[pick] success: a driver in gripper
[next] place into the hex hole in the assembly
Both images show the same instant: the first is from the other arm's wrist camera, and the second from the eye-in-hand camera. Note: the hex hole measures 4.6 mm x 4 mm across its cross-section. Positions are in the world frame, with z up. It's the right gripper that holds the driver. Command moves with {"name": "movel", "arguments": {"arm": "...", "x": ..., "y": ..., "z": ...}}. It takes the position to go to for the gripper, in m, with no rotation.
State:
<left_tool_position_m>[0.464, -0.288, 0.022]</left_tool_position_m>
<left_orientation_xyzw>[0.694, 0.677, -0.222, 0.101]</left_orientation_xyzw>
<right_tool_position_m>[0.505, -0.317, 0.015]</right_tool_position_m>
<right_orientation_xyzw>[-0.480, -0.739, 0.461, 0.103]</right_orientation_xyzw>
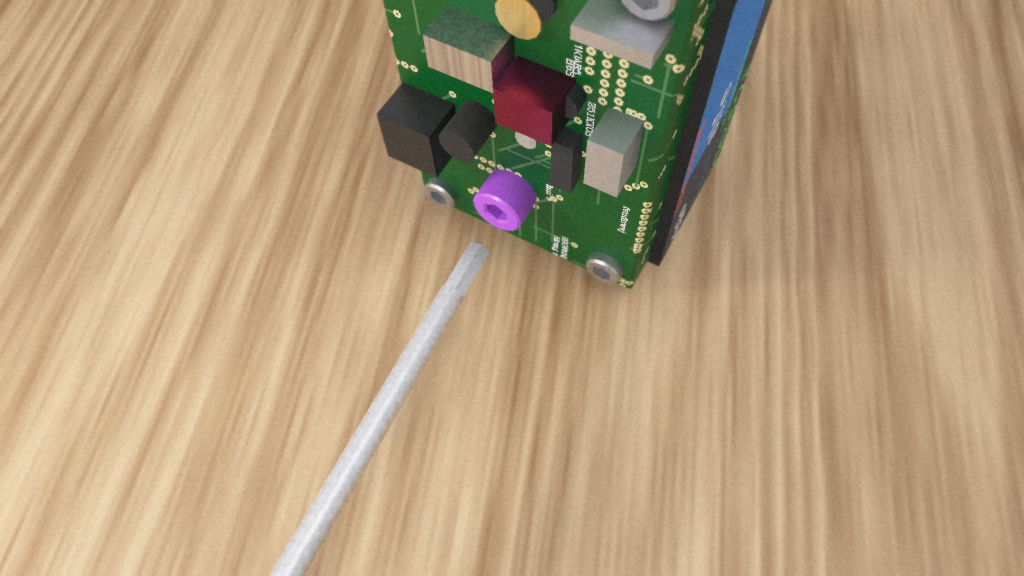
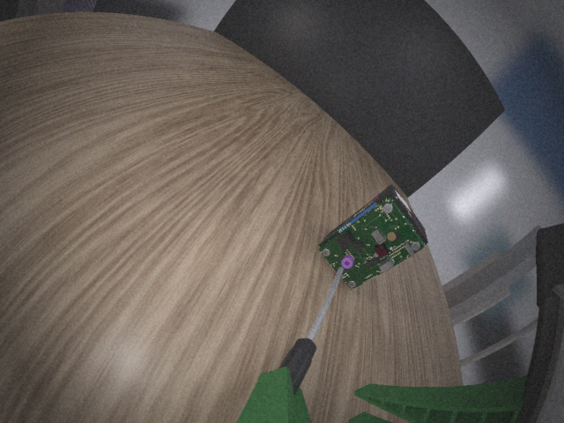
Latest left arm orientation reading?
[0.694, 0.677, -0.222, 0.101]
